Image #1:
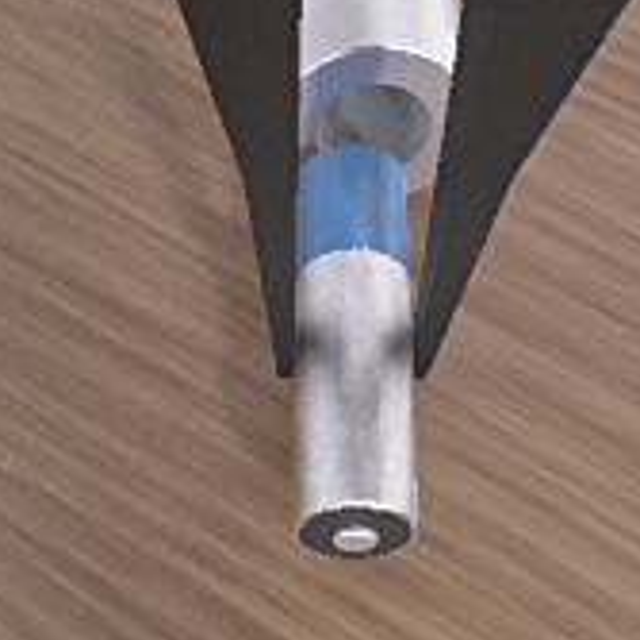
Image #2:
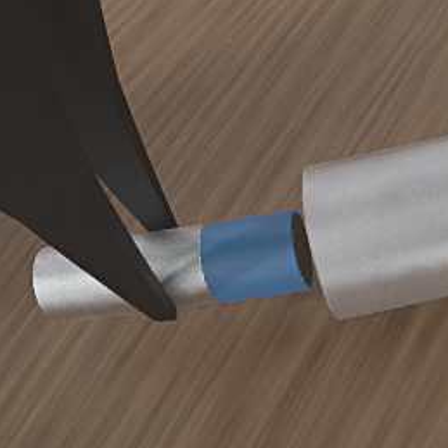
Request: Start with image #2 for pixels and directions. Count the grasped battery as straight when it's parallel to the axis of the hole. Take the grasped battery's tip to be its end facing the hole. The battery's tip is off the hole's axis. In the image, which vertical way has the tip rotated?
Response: Down
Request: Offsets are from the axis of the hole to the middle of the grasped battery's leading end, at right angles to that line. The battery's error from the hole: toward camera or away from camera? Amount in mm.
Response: Away from camera, 7.1 mm.
